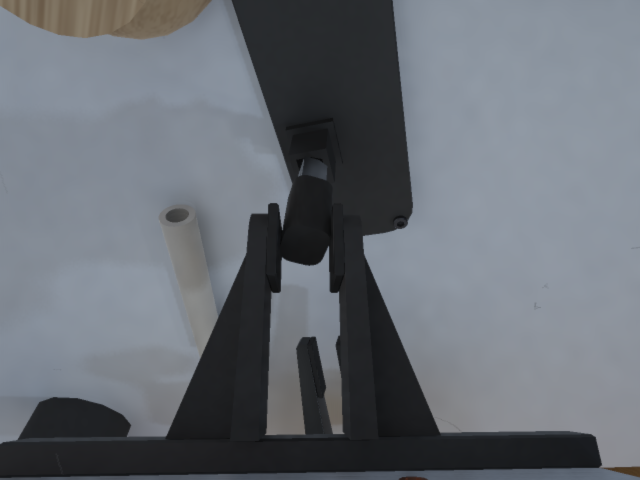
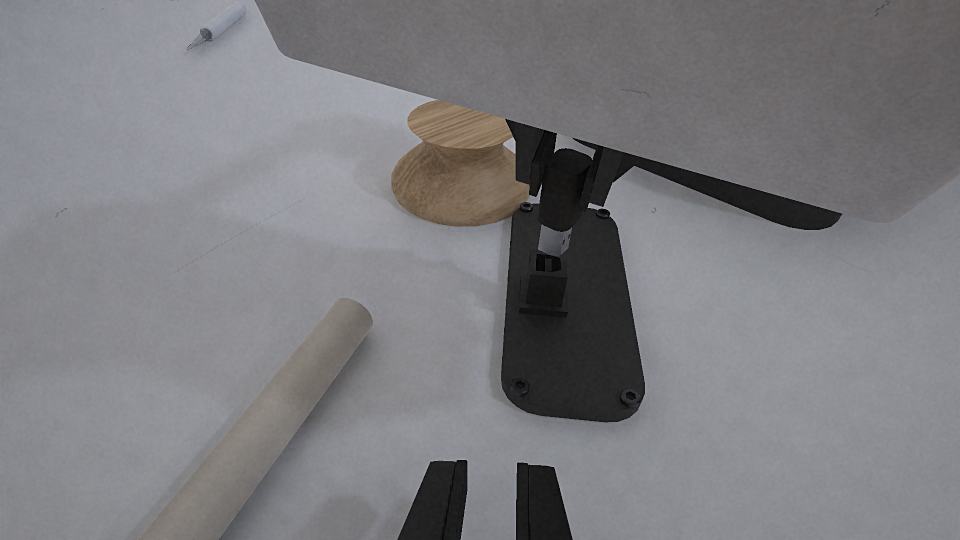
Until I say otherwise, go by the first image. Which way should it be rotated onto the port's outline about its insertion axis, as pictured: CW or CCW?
CCW

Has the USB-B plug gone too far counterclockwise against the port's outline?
No

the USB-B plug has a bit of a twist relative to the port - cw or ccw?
cw

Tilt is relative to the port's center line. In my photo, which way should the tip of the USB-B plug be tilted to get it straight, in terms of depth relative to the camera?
Away from the camera

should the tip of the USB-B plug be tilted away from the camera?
yes

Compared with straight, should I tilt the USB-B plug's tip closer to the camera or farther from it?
Farther from the camera.

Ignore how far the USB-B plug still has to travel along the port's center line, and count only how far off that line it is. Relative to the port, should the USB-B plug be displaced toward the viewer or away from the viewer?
Away from the viewer
